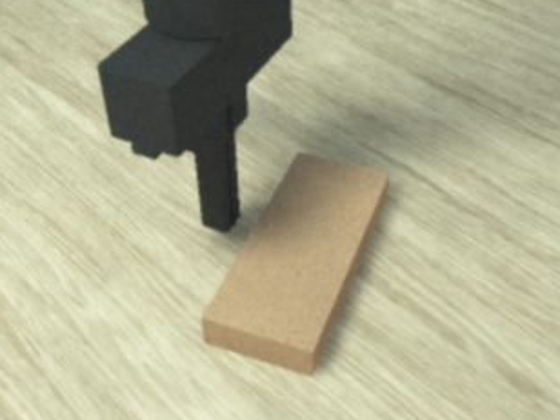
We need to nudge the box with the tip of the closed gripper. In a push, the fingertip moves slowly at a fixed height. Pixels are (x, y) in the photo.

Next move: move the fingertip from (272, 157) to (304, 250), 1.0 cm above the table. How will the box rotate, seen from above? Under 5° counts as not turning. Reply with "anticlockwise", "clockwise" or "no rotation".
clockwise
